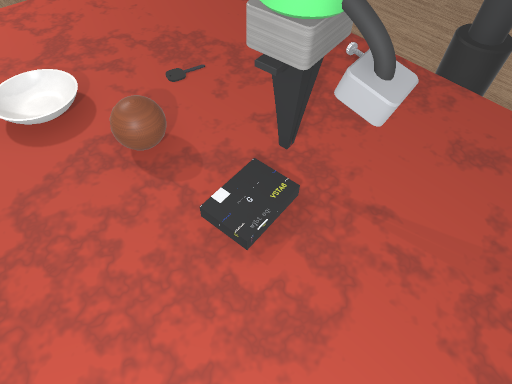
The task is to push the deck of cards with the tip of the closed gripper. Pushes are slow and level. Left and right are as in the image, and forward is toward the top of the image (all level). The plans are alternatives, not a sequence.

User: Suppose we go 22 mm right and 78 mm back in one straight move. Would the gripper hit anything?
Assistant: No

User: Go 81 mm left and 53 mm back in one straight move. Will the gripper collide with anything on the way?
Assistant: No

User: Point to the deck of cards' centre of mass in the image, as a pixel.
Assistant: (251, 200)

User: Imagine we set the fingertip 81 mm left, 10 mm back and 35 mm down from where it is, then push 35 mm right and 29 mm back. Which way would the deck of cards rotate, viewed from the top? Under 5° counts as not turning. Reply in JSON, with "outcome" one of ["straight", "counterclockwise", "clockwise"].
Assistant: {"outcome": "straight"}

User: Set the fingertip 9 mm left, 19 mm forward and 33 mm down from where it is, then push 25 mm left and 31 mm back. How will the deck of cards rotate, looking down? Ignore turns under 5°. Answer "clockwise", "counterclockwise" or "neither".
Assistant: counterclockwise
